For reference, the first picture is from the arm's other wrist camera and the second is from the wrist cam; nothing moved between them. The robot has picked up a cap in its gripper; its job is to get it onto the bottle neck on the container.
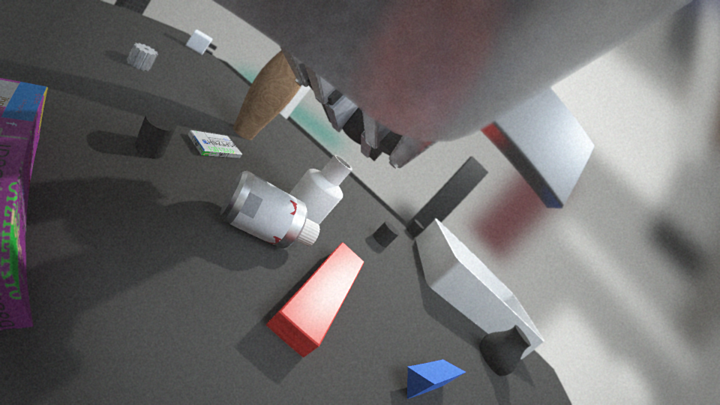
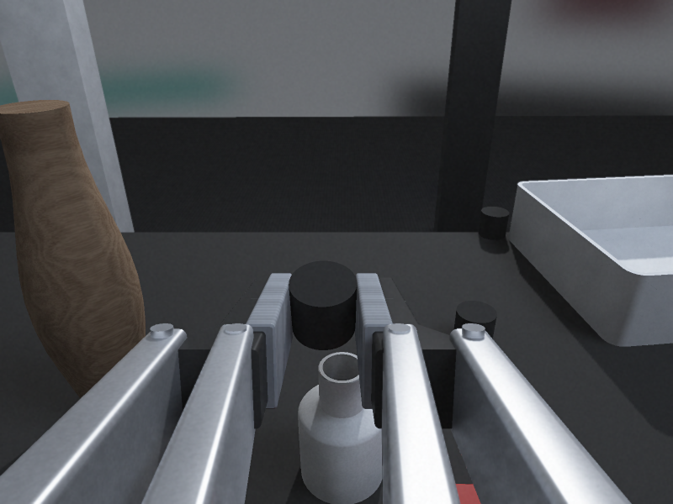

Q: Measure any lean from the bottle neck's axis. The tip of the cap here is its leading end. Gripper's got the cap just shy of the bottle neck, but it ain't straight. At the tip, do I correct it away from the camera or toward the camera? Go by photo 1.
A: Toward
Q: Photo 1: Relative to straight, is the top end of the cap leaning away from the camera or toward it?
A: It leans 11 degrees toward the camera.
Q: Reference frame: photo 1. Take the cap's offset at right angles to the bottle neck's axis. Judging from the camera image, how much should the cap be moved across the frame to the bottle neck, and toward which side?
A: 5.9 mm toward the right
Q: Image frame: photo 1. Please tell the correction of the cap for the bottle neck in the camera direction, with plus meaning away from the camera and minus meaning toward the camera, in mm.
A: +1.2 mm
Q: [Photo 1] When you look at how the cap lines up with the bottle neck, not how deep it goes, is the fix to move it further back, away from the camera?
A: Yes
